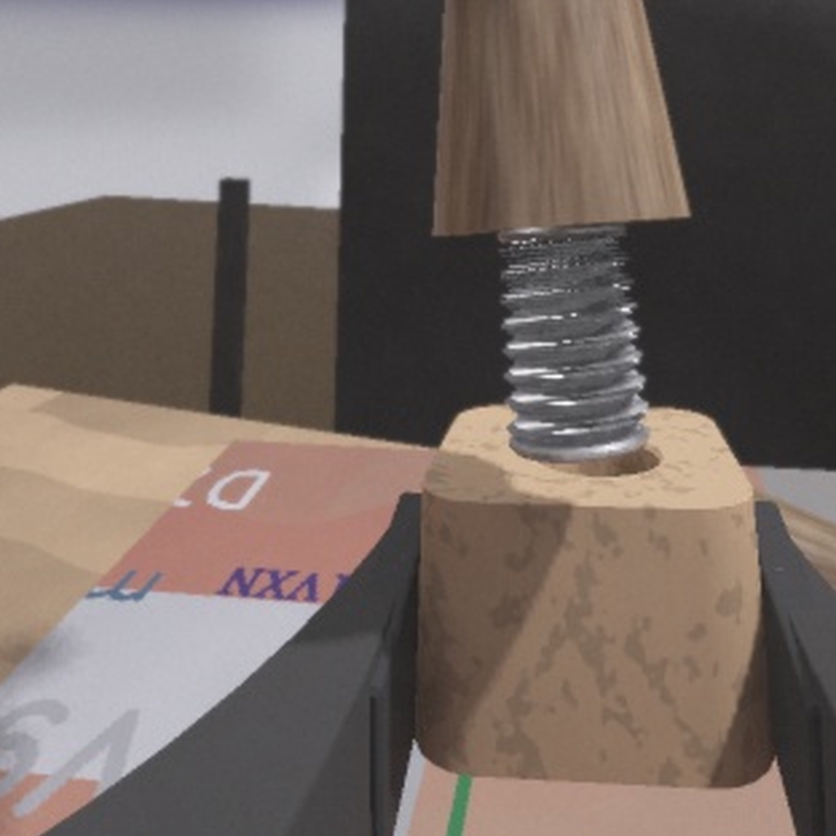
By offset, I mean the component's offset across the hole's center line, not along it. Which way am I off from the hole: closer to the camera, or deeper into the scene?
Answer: Closer to the camera.
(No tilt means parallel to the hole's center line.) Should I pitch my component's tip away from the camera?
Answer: Yes.
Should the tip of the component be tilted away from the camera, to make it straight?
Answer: Yes
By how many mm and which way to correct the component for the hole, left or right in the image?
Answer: 2.2 mm right
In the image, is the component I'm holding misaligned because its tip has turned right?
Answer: Yes
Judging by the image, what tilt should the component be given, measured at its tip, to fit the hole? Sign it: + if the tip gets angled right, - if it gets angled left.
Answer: -4°
